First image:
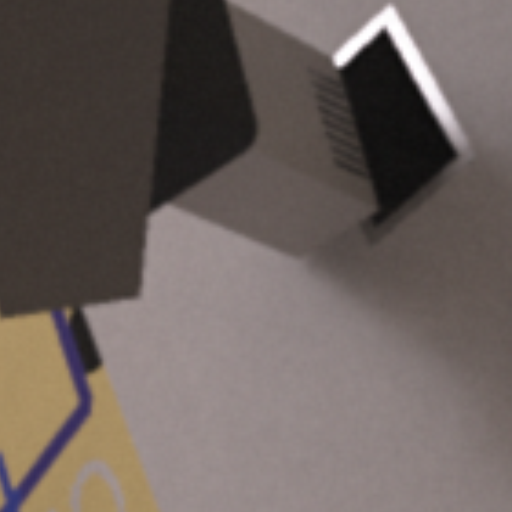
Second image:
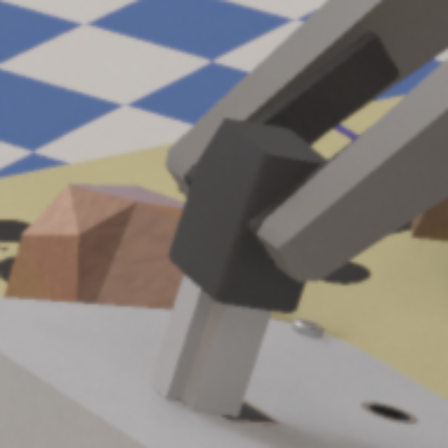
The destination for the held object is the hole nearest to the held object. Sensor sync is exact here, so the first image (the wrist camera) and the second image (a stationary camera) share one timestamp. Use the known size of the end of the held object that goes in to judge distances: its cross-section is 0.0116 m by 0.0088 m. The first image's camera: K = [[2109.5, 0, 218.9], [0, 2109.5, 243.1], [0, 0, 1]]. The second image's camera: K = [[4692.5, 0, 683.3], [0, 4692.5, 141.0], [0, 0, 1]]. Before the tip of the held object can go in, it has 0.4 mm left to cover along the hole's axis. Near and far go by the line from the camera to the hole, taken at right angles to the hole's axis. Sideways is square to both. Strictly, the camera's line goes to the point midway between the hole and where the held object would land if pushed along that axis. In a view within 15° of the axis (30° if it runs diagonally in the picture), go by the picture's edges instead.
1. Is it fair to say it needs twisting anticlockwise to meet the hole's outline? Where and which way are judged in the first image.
Yes

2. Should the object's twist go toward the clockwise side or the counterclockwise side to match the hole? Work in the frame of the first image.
counterclockwise

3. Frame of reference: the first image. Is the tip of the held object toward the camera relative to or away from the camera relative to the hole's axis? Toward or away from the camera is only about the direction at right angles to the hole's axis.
away

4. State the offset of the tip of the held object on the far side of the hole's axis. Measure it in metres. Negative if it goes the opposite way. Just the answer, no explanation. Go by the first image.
0.0030

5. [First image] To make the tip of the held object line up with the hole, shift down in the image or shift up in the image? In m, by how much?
up, 0.0038 m

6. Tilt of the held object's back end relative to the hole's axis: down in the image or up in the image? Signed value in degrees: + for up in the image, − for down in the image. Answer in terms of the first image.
-1.2

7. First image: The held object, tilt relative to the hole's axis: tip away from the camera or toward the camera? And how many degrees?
away, 1.8°
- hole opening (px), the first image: (381, 124)
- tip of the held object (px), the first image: (319, 159)
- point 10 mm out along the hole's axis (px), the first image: (280, 67)
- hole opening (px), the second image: (227, 404)
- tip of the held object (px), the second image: (195, 396)
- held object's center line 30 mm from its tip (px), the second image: (266, 175)
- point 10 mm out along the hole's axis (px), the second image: (249, 330)
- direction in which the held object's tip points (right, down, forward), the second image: [-0.32, 0.93, 0.21]
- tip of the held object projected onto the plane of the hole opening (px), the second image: (194, 399)
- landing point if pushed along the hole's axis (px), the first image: (322, 161)

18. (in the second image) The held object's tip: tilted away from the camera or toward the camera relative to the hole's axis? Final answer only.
away
